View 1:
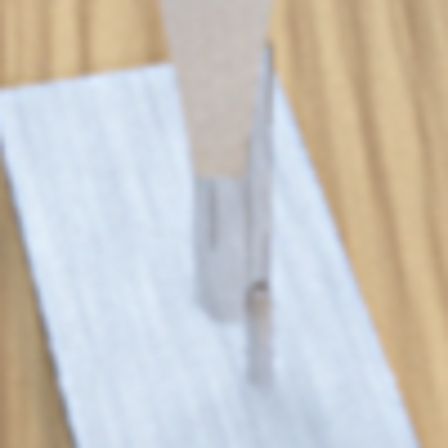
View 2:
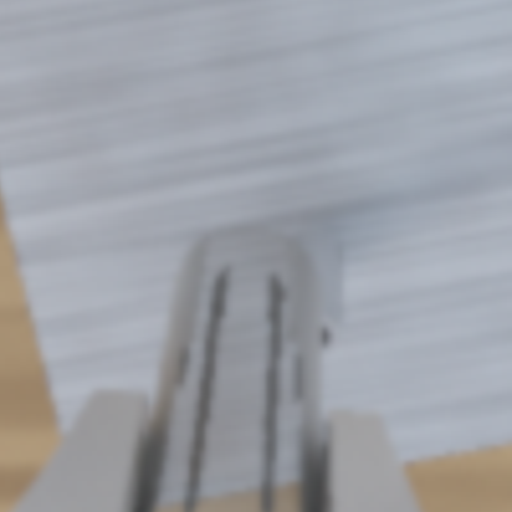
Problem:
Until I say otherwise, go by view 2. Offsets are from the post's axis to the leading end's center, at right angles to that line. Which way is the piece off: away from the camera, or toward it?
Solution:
toward

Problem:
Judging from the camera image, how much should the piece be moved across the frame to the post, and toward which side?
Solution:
4 mm toward the right
